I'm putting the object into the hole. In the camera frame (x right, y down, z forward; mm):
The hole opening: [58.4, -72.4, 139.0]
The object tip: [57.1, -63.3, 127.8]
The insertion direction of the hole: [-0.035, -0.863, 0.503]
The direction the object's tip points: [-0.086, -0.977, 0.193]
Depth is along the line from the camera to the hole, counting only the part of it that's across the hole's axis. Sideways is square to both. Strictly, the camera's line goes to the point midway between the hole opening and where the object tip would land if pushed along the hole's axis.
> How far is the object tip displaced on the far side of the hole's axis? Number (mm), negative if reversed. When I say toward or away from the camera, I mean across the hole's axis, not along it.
-5.2
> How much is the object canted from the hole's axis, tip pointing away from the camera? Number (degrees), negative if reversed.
-17
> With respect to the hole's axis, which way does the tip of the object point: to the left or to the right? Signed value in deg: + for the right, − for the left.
9
